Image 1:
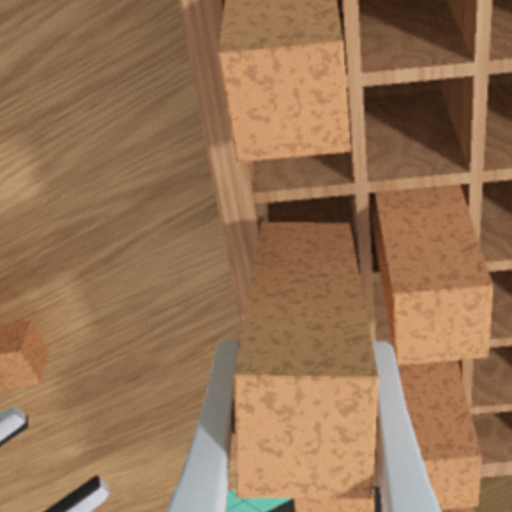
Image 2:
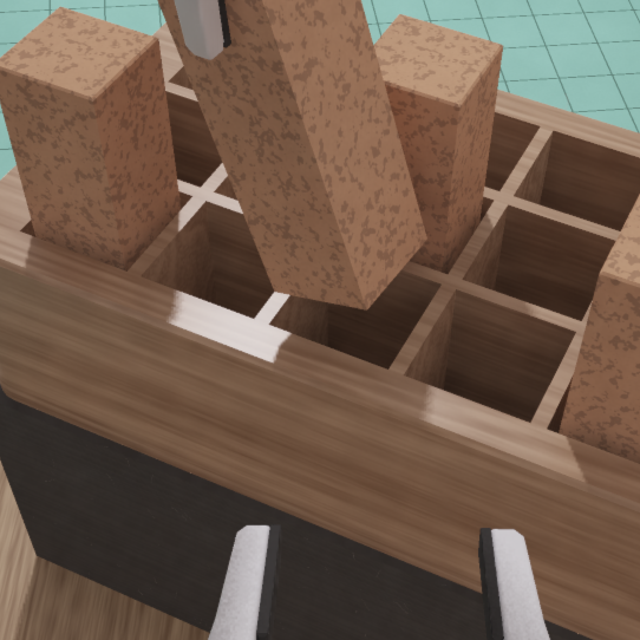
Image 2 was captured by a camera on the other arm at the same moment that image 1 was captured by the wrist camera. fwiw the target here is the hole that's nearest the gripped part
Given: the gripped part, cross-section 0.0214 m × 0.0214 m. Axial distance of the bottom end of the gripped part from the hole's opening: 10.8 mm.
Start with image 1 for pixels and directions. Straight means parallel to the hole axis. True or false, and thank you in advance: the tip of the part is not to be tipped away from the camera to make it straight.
True
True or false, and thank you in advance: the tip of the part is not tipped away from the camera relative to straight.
False
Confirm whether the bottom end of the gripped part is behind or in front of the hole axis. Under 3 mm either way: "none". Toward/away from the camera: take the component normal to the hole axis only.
none
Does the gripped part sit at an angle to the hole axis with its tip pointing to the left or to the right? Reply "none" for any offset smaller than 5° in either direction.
none
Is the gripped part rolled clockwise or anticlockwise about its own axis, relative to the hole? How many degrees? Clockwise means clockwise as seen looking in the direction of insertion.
clockwise, 7°
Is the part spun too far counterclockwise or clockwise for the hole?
Clockwise
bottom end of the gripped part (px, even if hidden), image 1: (304, 263)
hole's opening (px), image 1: (309, 240)
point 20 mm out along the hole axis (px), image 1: (312, 288)
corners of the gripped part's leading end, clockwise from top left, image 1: (263, 223), (347, 224), (344, 303), (263, 301)
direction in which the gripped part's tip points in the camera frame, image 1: [-0.01, -0.36, 0.93]
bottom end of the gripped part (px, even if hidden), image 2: (351, 267)
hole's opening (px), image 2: (356, 304)
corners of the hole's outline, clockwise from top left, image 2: (327, 243), (441, 284), (388, 369), (268, 324)
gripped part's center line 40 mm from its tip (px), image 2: (285, 71)
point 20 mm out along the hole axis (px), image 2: (358, 226)
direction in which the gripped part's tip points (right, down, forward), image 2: [0.25, 0.69, 0.68]
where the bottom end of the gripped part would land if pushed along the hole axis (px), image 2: (350, 307)
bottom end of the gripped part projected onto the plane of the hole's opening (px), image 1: (303, 238)
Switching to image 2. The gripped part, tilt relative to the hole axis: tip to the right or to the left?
right
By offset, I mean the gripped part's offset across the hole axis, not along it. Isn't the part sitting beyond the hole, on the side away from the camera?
No
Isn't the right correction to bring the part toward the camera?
No
